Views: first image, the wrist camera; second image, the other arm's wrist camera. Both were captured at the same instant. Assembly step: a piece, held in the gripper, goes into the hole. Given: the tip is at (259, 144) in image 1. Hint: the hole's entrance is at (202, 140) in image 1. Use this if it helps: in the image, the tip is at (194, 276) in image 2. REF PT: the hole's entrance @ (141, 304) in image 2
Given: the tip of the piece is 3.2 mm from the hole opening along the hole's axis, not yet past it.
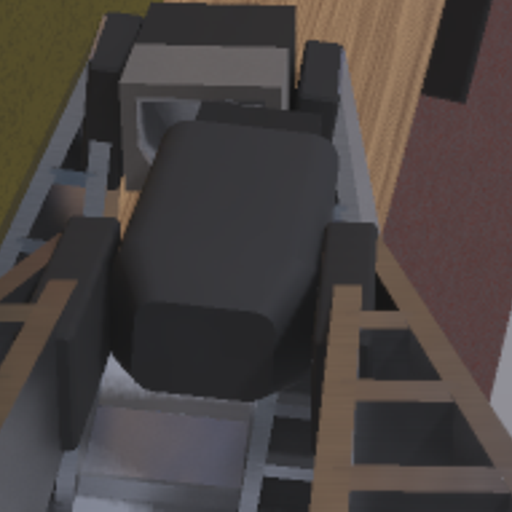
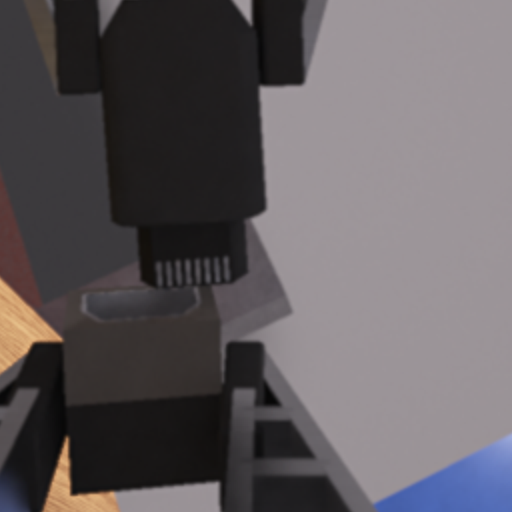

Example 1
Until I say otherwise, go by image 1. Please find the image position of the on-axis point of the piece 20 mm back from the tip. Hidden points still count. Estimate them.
(235, 231)
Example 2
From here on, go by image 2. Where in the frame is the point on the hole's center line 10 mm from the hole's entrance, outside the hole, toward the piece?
(138, 237)
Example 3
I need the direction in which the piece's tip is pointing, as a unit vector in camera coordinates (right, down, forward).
[0.06, 0.99, 0.08]
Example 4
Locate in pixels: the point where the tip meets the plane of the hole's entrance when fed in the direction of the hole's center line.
(195, 296)
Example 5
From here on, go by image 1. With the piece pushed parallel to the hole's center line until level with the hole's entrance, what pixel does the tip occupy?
(261, 131)
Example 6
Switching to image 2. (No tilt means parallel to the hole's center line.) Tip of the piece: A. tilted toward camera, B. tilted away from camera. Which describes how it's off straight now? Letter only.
A
